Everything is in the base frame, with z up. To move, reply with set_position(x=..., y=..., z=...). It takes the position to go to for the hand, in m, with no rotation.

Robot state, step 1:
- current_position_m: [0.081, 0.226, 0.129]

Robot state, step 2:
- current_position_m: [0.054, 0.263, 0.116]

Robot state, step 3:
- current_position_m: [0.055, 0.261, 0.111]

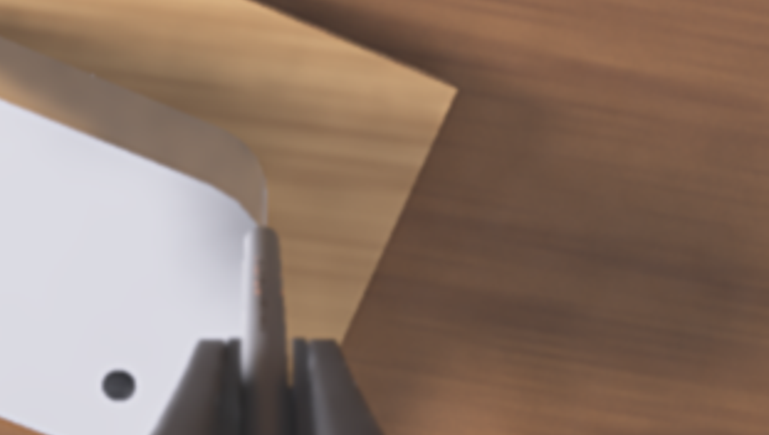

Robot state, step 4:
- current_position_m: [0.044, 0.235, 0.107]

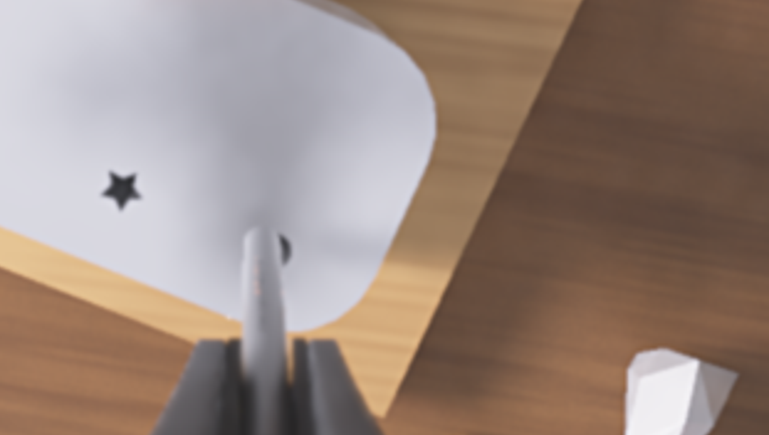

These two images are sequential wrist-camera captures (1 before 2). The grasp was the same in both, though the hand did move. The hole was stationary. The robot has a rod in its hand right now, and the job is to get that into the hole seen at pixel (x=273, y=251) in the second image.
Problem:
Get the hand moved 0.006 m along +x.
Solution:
set_position(x=0.050, y=0.235, z=0.107)
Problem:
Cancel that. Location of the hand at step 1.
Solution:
[0.081, 0.226, 0.129]
